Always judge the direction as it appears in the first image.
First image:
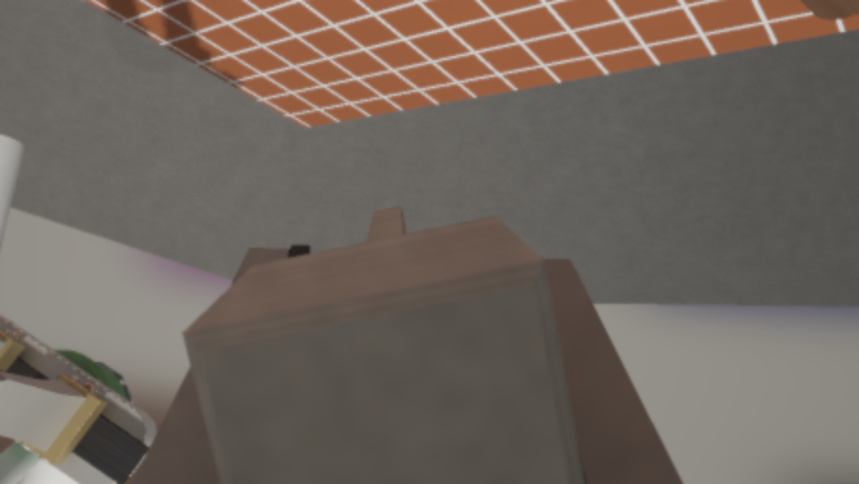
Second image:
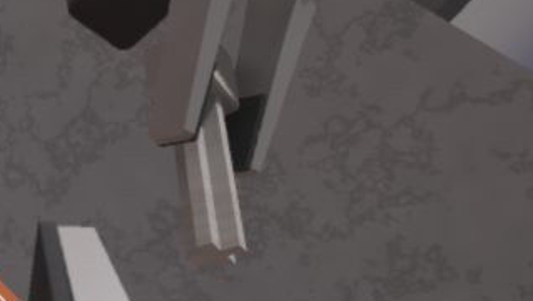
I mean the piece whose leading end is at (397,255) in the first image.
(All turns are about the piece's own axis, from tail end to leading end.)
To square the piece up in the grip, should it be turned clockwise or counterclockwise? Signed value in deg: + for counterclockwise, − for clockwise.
-14
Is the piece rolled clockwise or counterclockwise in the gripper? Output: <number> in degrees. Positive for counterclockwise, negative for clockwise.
14
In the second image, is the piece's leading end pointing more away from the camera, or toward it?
Toward
